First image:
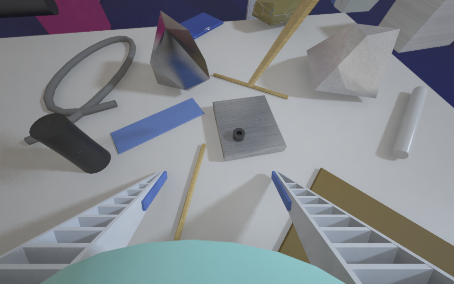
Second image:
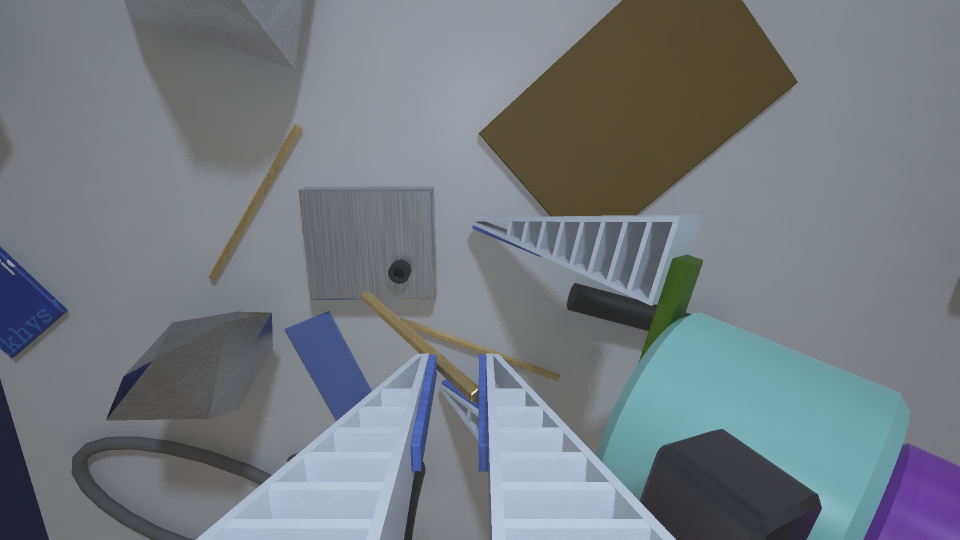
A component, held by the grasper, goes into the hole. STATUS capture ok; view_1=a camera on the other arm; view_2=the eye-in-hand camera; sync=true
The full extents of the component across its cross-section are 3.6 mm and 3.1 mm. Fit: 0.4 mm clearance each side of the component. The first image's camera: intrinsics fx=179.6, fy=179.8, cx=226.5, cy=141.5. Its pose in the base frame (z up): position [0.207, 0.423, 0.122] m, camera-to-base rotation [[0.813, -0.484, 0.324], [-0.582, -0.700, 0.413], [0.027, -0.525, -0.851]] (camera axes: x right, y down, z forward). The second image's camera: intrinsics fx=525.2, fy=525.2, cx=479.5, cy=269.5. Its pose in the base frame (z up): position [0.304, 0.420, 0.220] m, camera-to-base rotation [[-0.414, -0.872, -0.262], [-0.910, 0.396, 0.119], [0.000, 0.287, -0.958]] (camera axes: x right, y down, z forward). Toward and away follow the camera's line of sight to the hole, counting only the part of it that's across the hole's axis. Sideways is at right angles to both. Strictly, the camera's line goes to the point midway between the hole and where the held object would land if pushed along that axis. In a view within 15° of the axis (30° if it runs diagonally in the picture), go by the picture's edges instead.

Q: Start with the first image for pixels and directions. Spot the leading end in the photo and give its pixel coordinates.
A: (250, 84)

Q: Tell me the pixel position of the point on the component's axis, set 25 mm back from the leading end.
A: (266, 62)

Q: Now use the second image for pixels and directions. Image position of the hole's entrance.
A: (398, 273)

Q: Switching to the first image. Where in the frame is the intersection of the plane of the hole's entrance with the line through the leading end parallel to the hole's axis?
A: (243, 126)

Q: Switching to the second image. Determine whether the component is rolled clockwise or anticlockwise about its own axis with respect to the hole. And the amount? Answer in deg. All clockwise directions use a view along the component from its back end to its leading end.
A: Hard to tell from this view: somewhere between 4° clockwise and 24° anticlockwise. A closer look or another angle would help.

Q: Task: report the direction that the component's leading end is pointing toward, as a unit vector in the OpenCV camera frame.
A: [-0.49, -0.23, 0.84]

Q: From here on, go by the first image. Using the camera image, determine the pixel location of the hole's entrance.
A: (239, 132)

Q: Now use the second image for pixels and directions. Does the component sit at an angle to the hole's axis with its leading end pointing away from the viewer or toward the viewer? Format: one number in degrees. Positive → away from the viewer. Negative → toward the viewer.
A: 17

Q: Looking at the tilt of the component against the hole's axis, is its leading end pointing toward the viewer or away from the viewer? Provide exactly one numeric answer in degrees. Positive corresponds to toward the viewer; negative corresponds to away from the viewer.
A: -17

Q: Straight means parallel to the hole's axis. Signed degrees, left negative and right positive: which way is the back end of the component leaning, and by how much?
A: +24°

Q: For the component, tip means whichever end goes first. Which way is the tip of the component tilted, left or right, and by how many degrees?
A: Left, 24 degrees

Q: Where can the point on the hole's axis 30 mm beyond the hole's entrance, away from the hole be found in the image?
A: (386, 298)

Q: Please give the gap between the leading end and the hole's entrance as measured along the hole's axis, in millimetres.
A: 39.4 mm

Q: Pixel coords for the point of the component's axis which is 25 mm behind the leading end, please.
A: (391, 319)

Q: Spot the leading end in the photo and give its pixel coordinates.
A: (365, 295)

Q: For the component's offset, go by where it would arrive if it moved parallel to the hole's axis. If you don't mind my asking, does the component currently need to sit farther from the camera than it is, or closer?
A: farther

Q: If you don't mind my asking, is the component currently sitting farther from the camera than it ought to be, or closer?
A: closer

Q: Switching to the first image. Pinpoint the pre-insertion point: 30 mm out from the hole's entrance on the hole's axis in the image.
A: (243, 103)

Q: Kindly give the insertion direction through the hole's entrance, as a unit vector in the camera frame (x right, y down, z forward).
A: [-0.03, 0.52, 0.85]

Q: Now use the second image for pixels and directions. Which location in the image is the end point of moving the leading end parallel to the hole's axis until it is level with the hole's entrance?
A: (385, 263)

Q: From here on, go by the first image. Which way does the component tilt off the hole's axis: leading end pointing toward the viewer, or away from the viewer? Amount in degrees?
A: Away, 27°

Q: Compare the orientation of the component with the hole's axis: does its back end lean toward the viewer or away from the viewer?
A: Toward

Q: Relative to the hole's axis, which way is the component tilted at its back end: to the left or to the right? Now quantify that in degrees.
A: Right, 11°

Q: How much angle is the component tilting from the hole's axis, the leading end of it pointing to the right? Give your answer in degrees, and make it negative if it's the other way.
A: -11
